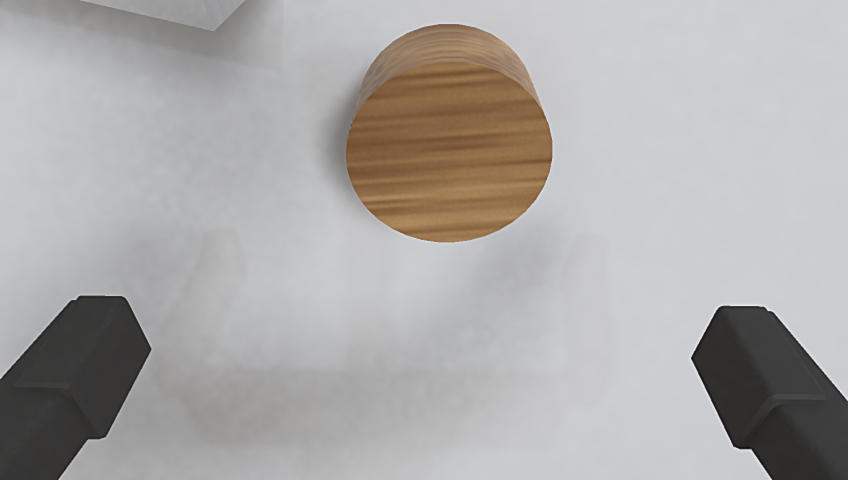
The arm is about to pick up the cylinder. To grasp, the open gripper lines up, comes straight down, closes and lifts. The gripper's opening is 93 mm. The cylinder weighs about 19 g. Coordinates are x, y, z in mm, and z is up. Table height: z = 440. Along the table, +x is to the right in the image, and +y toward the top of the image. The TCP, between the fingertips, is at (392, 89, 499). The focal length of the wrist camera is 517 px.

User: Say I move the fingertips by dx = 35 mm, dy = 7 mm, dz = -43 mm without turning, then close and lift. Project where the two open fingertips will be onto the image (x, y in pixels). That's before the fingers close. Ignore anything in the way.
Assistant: (370, 156) and (790, 163)

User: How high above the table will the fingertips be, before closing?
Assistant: 16 mm

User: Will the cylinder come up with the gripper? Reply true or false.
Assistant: false

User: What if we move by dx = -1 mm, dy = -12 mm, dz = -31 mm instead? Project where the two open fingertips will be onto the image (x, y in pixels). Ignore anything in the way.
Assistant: (211, 257) and (622, 263)
